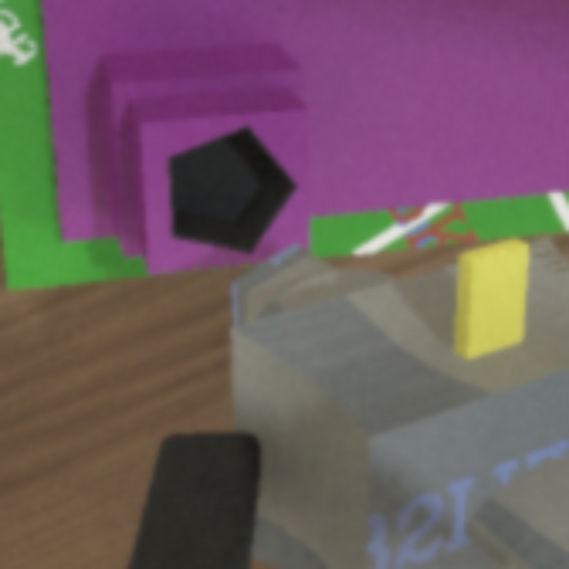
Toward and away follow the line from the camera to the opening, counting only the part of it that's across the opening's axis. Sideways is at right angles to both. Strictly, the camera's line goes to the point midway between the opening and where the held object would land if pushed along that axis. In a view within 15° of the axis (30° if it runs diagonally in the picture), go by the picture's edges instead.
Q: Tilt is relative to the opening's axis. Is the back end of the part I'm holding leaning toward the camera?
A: No.
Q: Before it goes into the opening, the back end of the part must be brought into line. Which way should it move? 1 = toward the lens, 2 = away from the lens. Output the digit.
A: 1
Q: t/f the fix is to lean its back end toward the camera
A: true
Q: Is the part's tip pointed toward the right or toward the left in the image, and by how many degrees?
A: Toward the left, 16.2°
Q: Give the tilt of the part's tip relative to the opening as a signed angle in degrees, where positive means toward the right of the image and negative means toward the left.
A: -16.2°
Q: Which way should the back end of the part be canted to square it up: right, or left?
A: It should be canted left.
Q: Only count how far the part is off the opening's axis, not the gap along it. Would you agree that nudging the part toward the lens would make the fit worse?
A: No
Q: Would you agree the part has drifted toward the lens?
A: No
